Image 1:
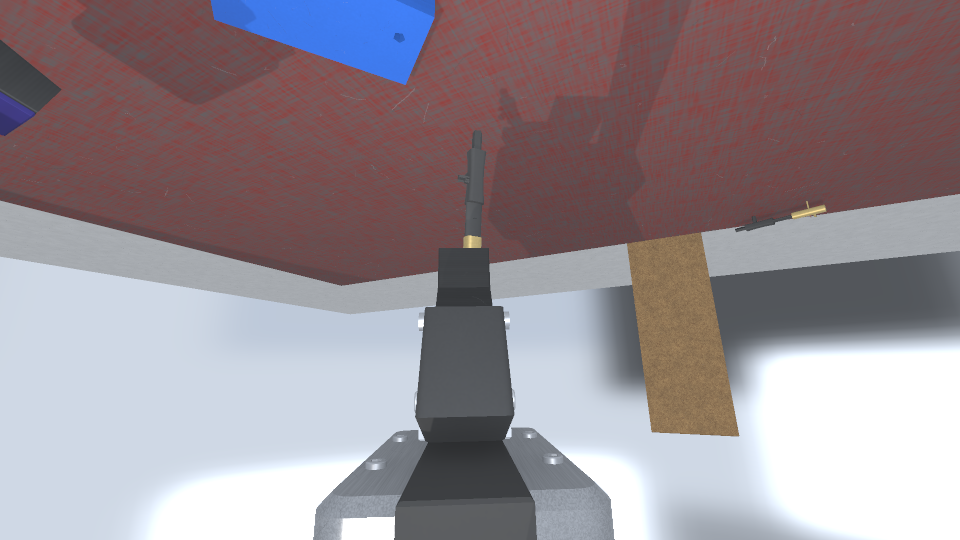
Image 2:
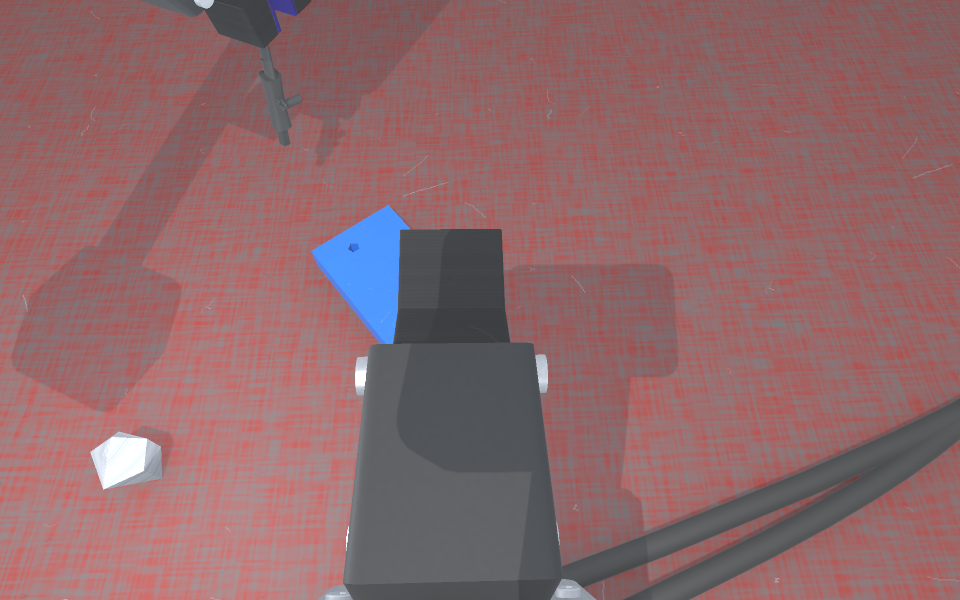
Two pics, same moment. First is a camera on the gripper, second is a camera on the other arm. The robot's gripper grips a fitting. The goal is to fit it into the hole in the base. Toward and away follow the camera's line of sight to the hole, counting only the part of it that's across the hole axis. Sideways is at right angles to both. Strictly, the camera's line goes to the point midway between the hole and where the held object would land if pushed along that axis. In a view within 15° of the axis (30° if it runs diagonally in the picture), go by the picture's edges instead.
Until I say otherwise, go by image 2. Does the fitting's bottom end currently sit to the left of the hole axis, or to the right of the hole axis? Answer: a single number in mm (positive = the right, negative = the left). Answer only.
-9.4

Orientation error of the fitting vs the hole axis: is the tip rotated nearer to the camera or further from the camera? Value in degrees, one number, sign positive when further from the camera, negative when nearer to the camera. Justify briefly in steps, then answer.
Tip at (285, 143)
30 mm back along its center line: (267, 62)
If it were straight, that would be at (255, 66)
The difference has a component of 1.9 px further from the camera
At about 2.28 px/mm, that's 1.9 / 2.28 = 0.8 mm
Its back end leans asin(0.8 / 30) = 2° that way, so its tip points nearer to the camera
Final answer: -2

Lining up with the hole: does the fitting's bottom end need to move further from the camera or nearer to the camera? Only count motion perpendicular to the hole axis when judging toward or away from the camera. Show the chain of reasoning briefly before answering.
Image 2: tip at (285, 143), hole at (353, 247)
Image 1: tip at (477, 132), hole at (399, 37)
Let g be the gap along the axis, d the offset away from image 2's camera, and s the offset to the right in image 2
s ≈ -9.4 mm
In image 2 it looks 38.4 mm out along the axis: 0.61 g + 0.79 d + 0.03 s = 38.4
In image 1 it looks 27.8 mm across the axis (right is positive): 0.87 d - 0.49 s = 27.8
Solving: g = 28.9 mm, d = 26.7 mm
Final answer: Nearer

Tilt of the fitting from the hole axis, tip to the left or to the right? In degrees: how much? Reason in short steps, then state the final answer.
Tip at (285, 143)
30 mm back along its center line: (267, 62)
If it were straight, that would be at (255, 66)
The difference has a component of 12.7 px to the right
At about 3.59 px/mm, that's 12.7 / 3.59 = 3.5 mm
Its back end leans asin(3.5 / 30) = 7° that way, so its tip points to the left
Final answer: 7° left

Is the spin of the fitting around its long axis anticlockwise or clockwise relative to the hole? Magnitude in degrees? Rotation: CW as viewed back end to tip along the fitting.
3° anticlockwise

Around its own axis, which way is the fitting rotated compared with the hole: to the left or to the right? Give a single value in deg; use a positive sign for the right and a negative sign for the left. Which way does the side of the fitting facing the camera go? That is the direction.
3
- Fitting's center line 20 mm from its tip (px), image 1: (475, 187)
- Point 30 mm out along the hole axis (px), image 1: (395, 113)
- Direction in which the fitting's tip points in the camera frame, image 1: [0.04, -0.99, 0.16]
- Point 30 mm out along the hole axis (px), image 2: (334, 189)
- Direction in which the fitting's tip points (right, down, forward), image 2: [-0.07, 0.57, 0.82]
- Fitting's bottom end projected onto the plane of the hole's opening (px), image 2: (307, 200)
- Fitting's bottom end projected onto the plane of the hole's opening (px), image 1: (476, 64)

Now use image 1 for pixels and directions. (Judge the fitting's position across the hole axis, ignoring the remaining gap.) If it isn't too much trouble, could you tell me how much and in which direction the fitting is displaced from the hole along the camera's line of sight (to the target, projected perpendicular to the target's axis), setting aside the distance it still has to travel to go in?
8.5 mm away from the camera

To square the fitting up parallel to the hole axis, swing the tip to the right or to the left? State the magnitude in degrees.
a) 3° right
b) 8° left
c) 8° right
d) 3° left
d

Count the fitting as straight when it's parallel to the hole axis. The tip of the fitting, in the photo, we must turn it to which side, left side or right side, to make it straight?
left
